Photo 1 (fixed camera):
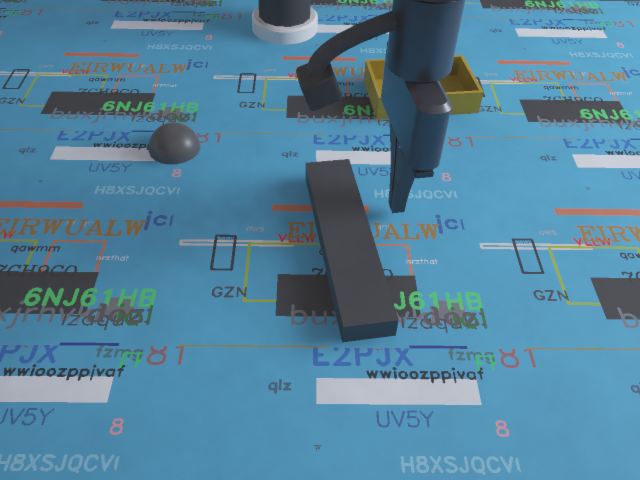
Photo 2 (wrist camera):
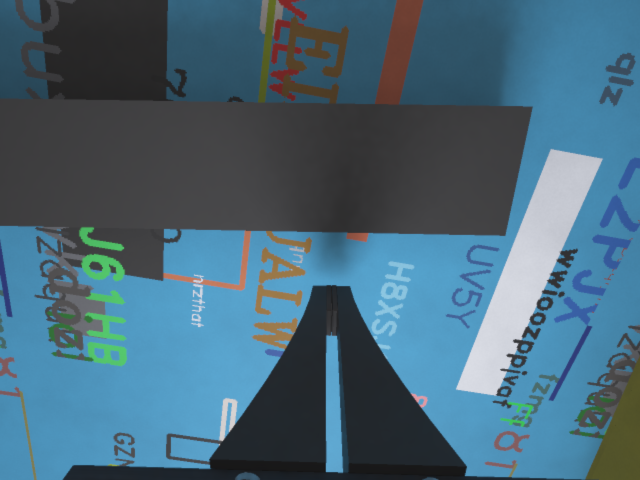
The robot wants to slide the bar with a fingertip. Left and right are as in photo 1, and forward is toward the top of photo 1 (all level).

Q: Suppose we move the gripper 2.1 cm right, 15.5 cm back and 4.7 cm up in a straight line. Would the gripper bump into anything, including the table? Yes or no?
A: No
